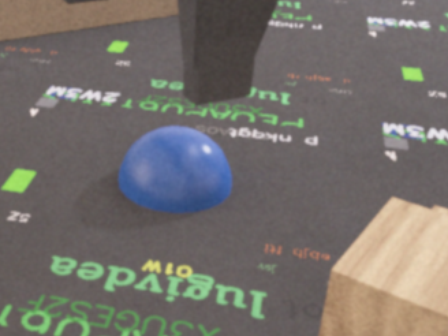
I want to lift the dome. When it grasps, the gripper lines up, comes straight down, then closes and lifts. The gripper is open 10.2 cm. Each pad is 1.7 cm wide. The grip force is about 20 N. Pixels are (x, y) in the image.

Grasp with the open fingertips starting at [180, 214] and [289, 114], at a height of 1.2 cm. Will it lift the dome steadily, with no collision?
No
